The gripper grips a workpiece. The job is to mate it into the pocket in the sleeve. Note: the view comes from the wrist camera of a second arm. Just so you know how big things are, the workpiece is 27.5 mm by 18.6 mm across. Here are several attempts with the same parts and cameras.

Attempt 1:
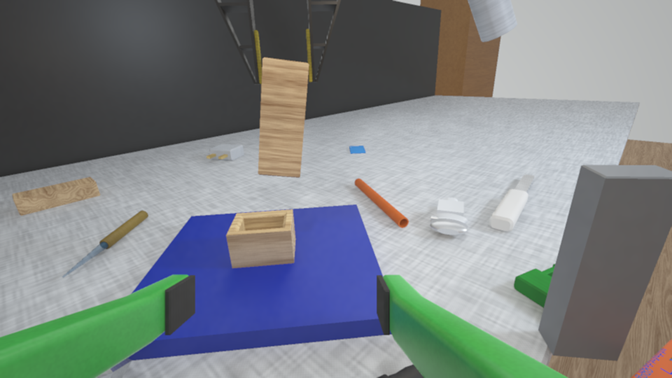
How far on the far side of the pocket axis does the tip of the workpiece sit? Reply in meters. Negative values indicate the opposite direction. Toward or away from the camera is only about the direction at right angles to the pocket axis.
+0.006

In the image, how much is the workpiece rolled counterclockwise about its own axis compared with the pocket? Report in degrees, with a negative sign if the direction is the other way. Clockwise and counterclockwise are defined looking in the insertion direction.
+2

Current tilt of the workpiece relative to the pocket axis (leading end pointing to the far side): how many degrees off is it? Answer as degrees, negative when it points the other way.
-4

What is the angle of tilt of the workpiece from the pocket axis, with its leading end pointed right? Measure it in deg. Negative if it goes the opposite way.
-9

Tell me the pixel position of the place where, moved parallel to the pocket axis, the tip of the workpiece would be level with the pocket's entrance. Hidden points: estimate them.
(284, 214)

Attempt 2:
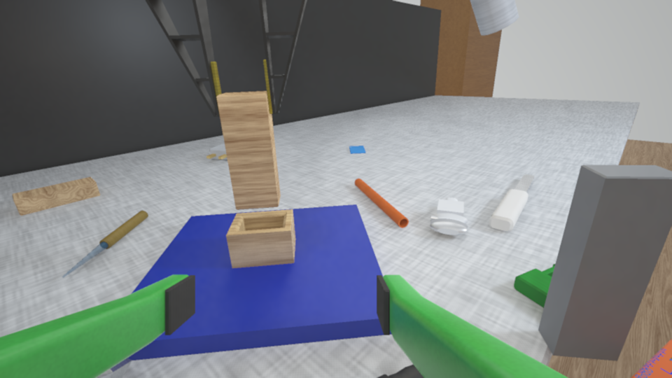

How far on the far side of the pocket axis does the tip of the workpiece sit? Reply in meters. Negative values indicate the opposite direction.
0.000

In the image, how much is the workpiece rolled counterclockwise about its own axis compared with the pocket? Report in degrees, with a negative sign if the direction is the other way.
0

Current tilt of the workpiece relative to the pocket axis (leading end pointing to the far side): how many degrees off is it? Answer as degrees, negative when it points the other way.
0

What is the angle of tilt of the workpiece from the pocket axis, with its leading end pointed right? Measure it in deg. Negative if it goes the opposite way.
0

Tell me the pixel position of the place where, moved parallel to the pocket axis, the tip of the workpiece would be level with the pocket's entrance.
(261, 221)

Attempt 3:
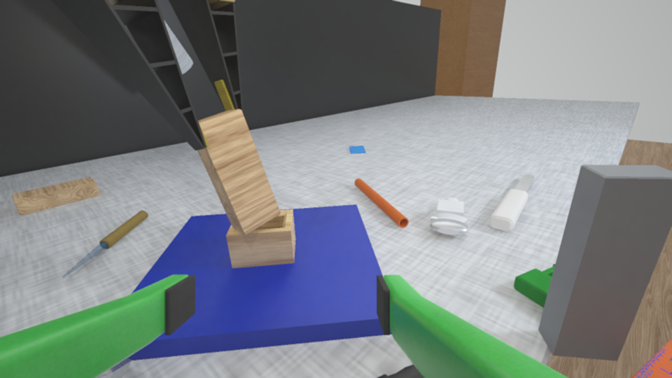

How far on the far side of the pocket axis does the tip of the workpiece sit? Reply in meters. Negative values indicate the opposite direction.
-0.007

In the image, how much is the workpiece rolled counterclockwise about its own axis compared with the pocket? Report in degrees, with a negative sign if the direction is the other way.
+37

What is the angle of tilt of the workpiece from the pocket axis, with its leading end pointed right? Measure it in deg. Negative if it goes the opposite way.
+13

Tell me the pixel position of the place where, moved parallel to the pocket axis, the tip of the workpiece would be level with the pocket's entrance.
(258, 226)

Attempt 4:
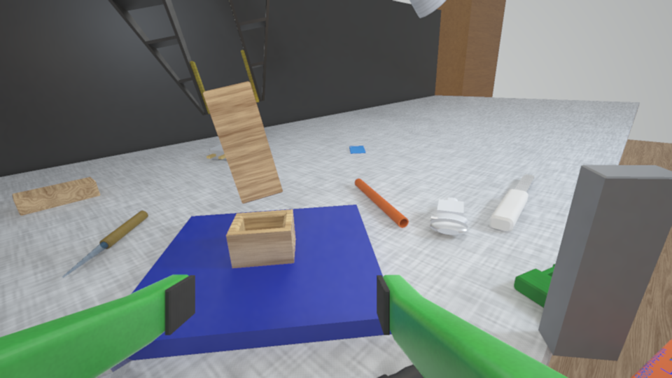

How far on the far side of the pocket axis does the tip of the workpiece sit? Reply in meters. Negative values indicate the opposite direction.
+0.003

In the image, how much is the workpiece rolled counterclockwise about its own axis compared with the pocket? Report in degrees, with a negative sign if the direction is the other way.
+10

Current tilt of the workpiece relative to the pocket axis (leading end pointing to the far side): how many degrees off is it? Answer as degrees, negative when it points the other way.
-5

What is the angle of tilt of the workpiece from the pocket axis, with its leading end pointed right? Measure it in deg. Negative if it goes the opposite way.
+10

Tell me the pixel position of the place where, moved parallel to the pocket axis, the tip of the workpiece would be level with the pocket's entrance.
(266, 218)

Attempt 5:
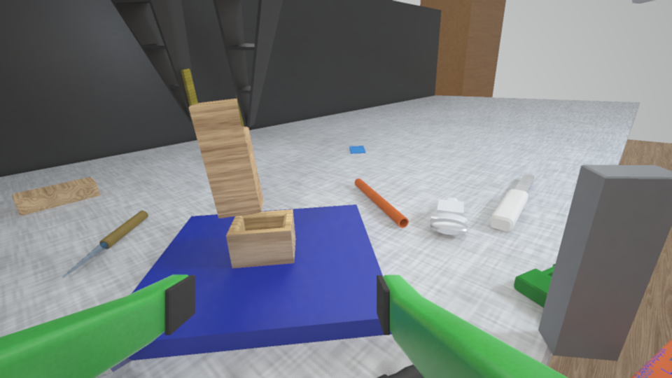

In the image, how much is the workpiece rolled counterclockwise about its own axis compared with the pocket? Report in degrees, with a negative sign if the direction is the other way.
+2

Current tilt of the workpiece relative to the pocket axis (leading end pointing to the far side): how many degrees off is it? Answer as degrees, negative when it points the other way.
-1

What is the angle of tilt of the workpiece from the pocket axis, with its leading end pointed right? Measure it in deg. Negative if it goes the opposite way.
+4

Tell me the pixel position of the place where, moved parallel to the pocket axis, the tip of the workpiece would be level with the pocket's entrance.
(244, 222)

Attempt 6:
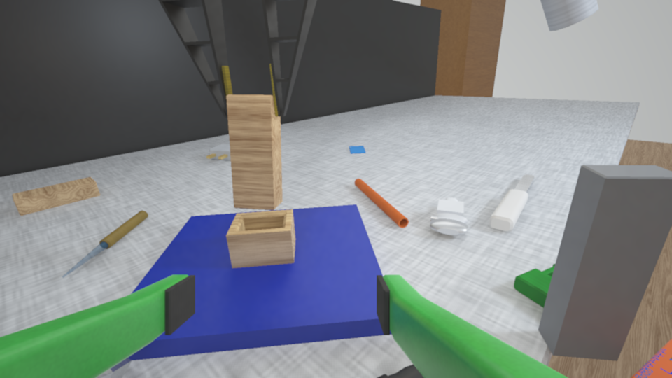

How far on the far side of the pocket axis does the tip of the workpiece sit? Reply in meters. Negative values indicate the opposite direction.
0.000

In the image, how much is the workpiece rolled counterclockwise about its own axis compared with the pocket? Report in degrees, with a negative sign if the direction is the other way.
-12

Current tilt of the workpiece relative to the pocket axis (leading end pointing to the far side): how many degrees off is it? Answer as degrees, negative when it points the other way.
-6

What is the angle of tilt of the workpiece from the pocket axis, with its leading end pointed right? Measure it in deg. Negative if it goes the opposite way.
-5

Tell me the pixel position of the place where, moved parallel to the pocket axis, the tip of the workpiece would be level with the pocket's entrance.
(261, 221)

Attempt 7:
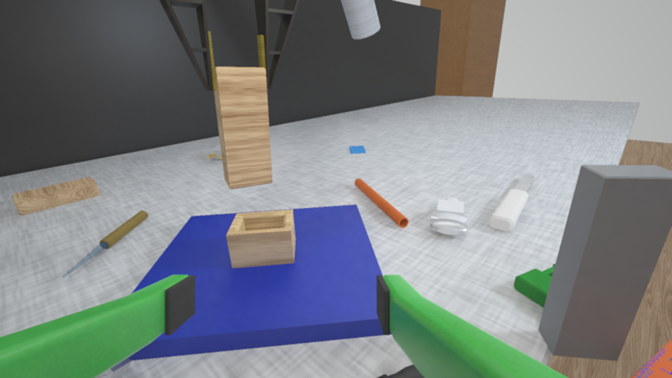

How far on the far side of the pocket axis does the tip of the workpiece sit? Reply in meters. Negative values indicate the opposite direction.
+0.004

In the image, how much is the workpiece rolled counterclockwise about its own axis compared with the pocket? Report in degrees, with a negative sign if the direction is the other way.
+23

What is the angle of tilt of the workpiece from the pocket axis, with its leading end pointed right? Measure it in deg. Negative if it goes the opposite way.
-3

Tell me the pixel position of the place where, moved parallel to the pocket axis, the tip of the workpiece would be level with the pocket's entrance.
(254, 219)
